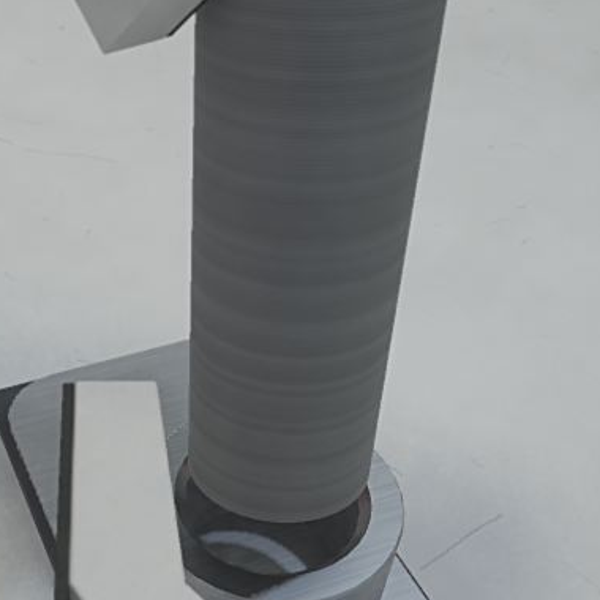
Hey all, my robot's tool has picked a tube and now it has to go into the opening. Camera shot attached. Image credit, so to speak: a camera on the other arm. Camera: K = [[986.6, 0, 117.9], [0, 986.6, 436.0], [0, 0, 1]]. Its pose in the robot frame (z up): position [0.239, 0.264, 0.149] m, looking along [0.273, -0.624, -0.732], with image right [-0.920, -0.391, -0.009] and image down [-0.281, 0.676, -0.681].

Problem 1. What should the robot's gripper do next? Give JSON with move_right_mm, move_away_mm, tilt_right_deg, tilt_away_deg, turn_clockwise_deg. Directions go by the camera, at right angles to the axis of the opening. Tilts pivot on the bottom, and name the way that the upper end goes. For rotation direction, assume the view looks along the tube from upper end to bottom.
{"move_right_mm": 0.0, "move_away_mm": 0.0, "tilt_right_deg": 3, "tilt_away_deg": -8, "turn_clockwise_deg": 0}

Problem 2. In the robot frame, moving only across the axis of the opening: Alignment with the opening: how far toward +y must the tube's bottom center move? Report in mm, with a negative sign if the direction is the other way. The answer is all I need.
0.0

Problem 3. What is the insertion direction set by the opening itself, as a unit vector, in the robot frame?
[0.00, 0.00, -1.00]

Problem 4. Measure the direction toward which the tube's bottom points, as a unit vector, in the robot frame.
[-0.08, 0.13, -0.99]

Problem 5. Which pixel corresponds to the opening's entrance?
x=272, y=494

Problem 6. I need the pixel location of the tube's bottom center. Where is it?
x=277, y=461

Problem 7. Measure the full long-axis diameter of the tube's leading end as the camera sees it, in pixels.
182 px

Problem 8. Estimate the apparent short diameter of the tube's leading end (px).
113 px

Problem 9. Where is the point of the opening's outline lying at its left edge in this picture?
x=186, y=480

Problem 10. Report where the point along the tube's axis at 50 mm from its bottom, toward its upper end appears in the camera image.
x=307, y=126

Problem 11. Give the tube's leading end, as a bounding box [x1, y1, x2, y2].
[187, 407, 368, 522]

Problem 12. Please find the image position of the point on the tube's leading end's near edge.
x=266, y=521

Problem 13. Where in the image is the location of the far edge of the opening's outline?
x=282, y=432

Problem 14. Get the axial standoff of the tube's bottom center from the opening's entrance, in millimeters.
7.7 mm

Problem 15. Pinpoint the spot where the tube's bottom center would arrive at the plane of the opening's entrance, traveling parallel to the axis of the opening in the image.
x=272, y=494
